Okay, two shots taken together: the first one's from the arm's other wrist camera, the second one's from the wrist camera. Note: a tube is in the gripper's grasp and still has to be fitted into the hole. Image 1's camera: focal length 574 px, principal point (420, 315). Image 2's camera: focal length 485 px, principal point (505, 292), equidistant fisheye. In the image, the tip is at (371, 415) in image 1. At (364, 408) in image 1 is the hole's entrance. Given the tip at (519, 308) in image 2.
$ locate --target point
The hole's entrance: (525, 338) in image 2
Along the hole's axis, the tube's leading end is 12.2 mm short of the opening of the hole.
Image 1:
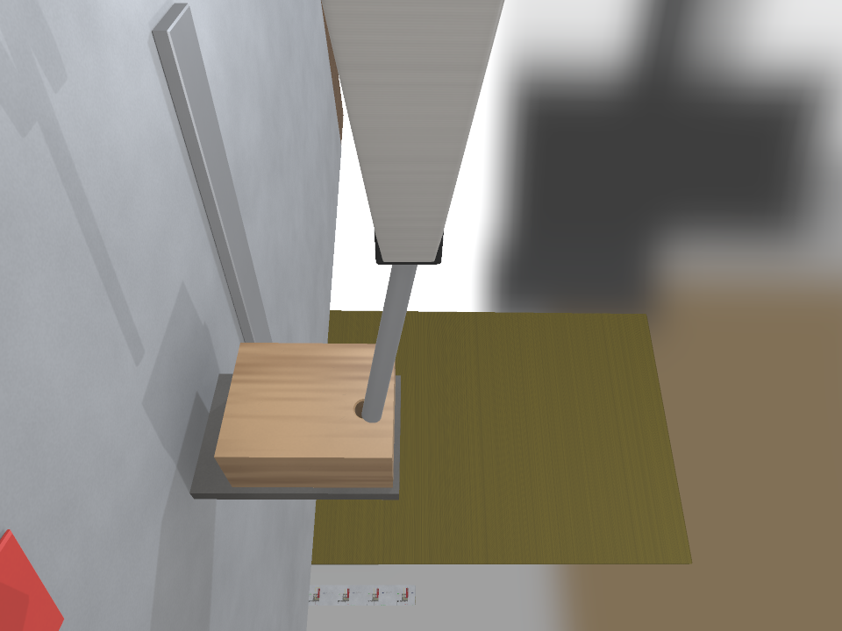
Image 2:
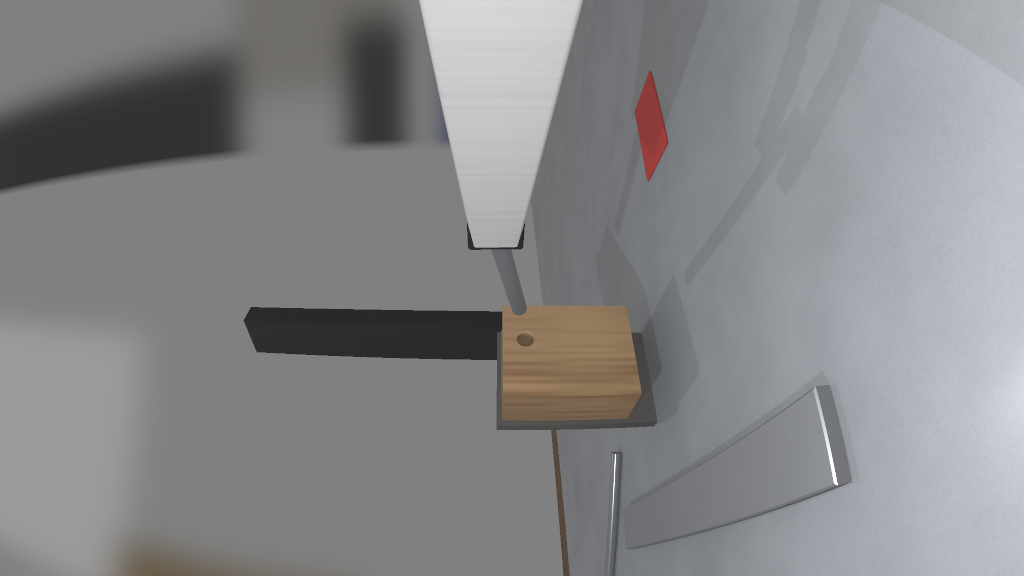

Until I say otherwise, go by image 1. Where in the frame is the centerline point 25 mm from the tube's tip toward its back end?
(382, 365)

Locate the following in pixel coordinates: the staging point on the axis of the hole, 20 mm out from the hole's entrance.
(362, 381)

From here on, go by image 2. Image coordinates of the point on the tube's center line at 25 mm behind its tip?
(512, 285)

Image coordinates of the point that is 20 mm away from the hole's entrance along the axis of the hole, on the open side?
(528, 314)

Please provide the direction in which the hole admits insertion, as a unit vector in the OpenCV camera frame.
[-0.03, 0.62, 0.79]

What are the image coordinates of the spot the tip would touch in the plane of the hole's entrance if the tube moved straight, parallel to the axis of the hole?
(517, 322)

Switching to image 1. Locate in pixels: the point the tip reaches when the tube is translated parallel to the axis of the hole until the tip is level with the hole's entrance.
(372, 430)

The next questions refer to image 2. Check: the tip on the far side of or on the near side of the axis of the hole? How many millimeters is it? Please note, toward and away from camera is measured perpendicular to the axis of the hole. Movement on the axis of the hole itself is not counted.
8.9 mm to the far side

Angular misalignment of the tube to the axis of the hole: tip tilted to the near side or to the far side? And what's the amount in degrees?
14° to the far side

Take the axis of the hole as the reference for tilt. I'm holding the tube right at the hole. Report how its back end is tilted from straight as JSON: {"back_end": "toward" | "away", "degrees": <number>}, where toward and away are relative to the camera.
{"back_end": "toward", "degrees": 14}

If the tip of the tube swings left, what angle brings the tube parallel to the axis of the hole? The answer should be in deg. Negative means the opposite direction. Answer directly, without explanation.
9

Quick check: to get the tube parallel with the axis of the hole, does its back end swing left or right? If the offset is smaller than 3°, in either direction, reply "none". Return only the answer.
right

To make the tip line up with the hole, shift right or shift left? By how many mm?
4.4 mm right

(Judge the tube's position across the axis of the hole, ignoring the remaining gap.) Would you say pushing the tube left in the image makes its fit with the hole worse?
Yes
